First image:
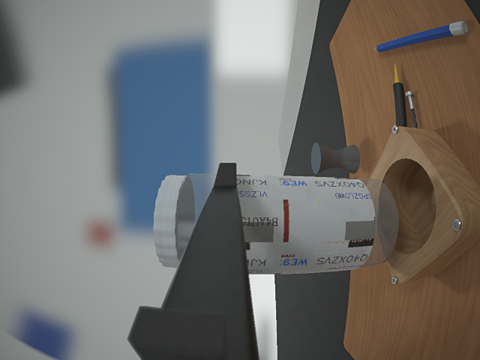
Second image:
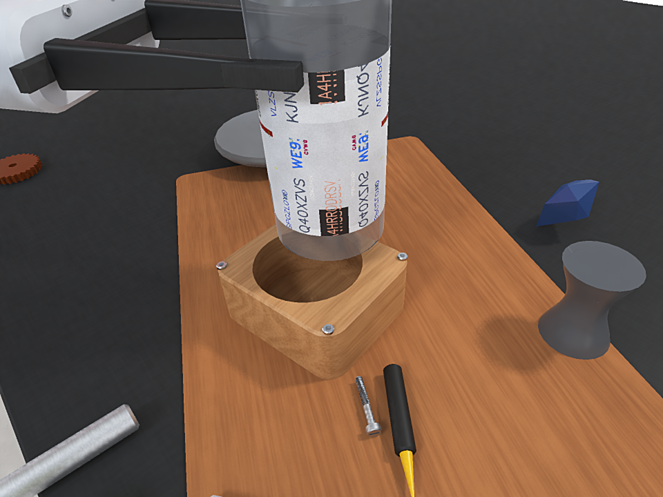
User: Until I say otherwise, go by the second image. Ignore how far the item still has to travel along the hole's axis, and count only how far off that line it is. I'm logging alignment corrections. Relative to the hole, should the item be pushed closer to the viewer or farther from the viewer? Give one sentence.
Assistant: It should be pushed closer to the viewer.
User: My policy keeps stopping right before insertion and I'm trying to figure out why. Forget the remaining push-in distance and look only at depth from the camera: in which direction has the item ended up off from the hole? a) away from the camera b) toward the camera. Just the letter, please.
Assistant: a
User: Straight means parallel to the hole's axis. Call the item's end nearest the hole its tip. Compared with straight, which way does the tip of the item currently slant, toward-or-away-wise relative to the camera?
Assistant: Away from the camera
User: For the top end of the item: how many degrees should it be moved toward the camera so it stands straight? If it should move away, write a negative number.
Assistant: -2°
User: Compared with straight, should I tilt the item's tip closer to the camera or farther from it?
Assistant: Closer to the camera.
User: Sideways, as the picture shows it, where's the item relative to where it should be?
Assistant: Too far right
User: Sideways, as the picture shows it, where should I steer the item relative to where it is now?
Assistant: Further left
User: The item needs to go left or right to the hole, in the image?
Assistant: Left
